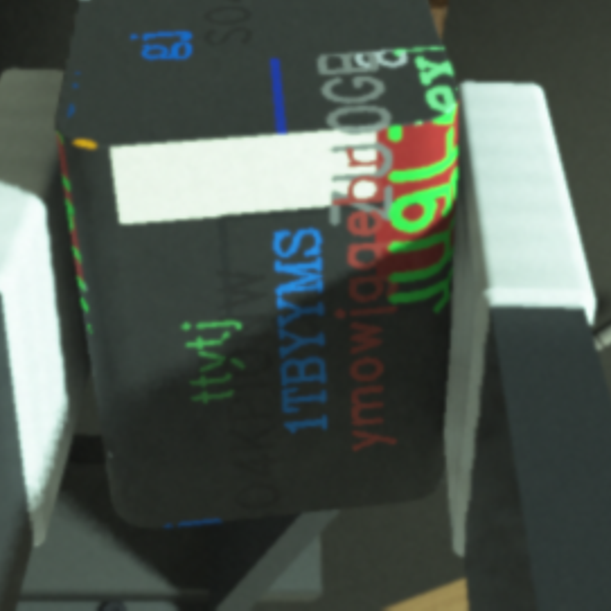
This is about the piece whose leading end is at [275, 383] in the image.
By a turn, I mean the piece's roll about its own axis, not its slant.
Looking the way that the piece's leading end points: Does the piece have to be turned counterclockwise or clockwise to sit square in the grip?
Clockwise
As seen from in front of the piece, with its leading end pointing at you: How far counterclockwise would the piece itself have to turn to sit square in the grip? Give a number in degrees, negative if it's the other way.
6
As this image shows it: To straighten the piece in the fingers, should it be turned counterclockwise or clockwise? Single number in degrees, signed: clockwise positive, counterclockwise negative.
6
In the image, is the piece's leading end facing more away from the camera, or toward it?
Away
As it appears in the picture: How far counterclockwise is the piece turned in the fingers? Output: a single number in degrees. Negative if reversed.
6
